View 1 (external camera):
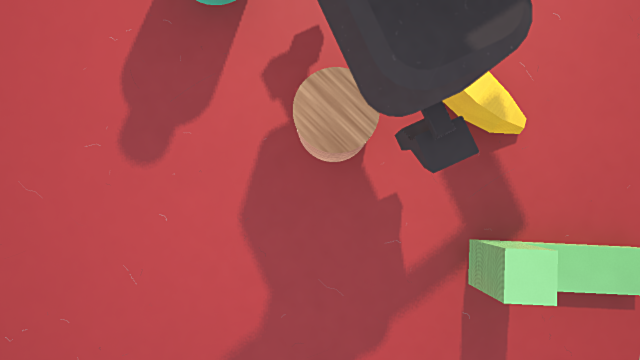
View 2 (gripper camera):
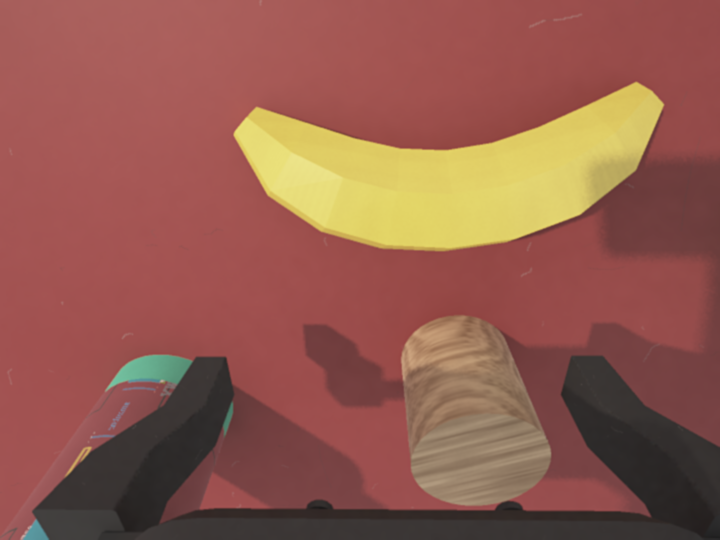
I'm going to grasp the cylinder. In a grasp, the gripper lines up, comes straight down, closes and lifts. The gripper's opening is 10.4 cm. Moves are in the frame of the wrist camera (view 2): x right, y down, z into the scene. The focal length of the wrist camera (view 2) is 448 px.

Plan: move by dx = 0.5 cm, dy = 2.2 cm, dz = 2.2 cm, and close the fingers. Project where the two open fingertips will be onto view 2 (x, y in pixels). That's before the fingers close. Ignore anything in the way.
(261, 420) and (549, 421)

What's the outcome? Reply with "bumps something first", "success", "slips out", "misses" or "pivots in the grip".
success

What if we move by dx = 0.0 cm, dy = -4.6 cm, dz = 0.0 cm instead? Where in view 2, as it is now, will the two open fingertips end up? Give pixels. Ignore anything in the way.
(230, 230) and (565, 226)

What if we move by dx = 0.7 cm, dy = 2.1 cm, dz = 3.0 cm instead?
(272, 411) and (547, 411)
